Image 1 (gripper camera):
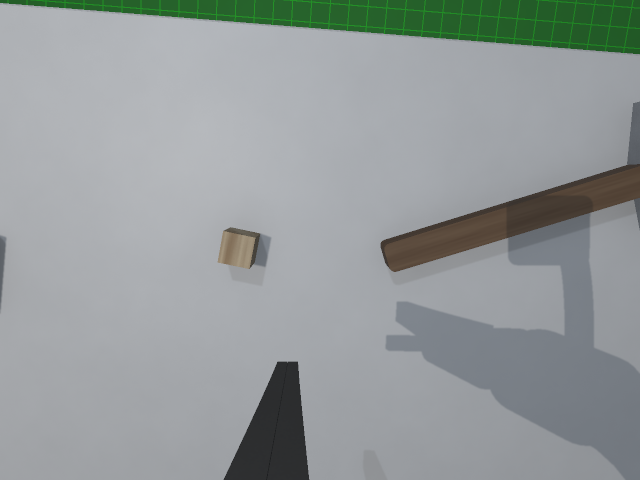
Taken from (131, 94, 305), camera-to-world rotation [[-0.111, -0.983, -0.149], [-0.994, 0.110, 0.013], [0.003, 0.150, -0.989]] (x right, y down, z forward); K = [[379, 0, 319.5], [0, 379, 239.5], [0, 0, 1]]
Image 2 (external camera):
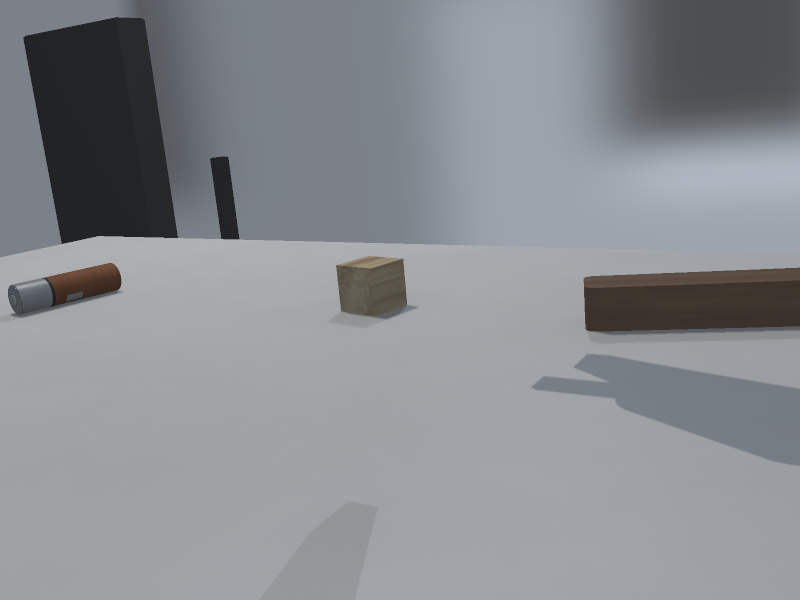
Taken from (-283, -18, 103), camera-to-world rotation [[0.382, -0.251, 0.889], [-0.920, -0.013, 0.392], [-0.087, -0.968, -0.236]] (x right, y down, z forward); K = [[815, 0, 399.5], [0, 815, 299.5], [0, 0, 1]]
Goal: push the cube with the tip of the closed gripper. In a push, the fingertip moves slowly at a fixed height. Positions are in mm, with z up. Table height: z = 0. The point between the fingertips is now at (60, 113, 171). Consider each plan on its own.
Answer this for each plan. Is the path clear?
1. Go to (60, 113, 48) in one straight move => Yes.
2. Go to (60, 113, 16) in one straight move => Yes.
